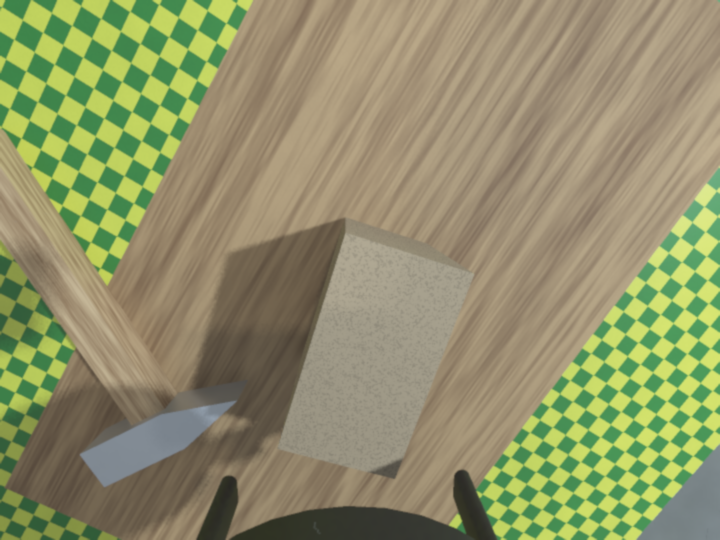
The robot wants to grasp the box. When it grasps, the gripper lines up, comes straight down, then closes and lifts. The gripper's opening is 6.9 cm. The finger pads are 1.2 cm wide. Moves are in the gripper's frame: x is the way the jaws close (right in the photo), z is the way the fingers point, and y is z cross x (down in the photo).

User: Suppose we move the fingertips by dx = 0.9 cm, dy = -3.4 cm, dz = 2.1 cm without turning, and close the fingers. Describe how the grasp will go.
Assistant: It's held firmly, and lifts cleanly.

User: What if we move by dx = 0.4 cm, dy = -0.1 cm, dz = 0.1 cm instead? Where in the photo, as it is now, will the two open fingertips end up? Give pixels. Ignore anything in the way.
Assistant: [253, 483] and [464, 478]

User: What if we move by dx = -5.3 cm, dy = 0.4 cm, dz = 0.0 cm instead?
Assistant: [71, 504] and [290, 498]

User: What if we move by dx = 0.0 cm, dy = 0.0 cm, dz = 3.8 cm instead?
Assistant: [263, 419] and [427, 416]
